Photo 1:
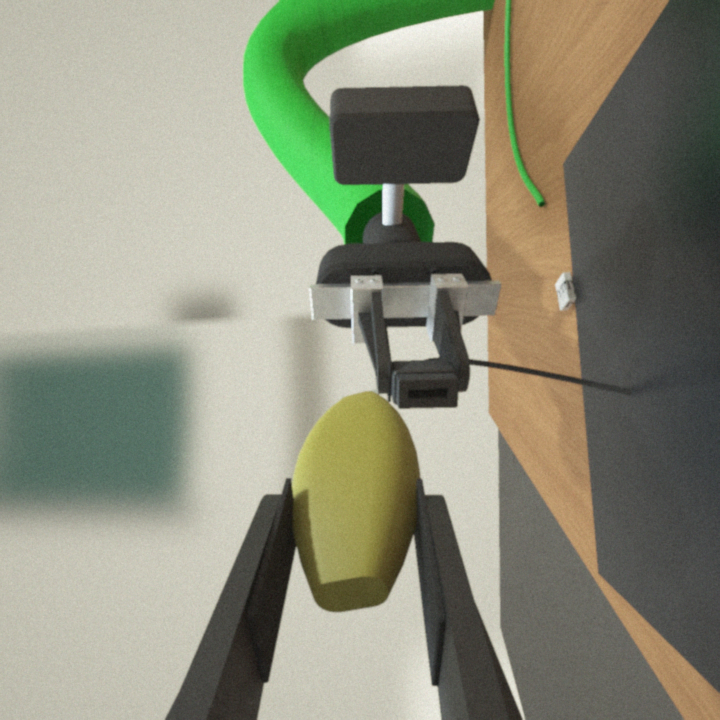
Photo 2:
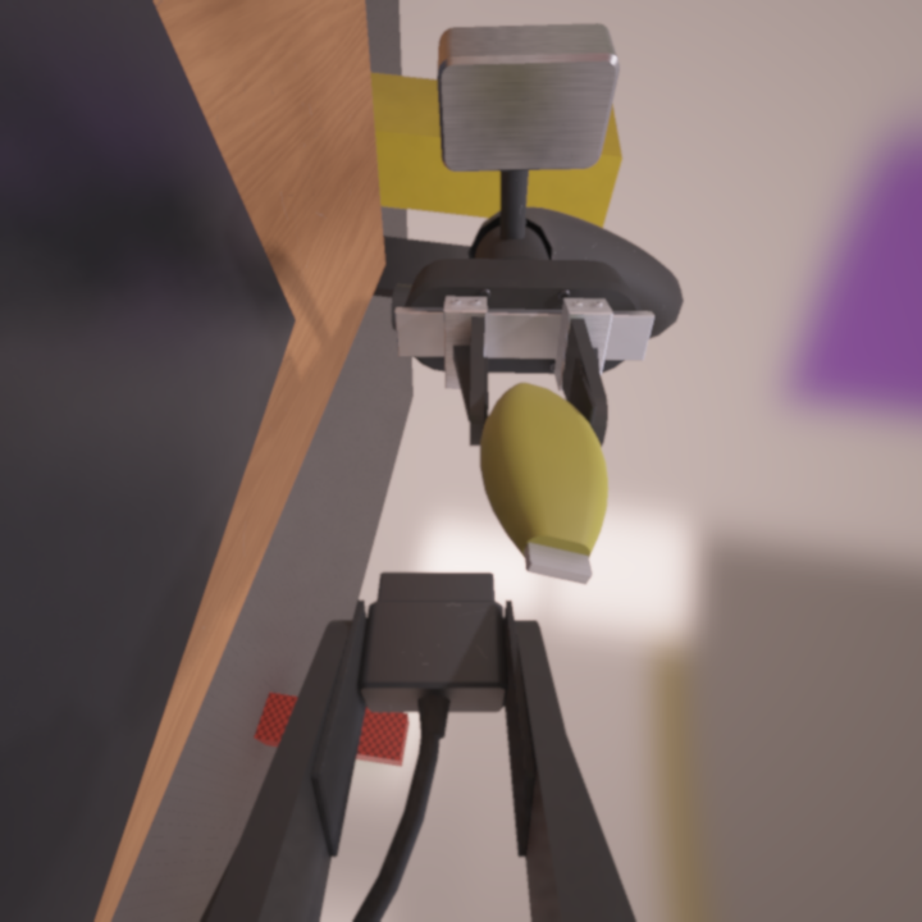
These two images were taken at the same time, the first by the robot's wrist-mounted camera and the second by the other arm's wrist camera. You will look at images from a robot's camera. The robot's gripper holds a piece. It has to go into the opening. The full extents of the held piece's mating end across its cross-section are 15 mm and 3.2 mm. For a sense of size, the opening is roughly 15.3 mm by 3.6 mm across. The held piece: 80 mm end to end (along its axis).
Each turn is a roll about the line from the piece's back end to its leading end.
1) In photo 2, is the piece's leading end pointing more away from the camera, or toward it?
Toward
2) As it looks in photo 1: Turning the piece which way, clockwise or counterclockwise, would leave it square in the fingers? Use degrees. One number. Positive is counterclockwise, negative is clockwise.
-16
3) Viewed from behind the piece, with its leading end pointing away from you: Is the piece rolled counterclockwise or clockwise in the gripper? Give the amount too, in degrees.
Counterclockwise, 16°
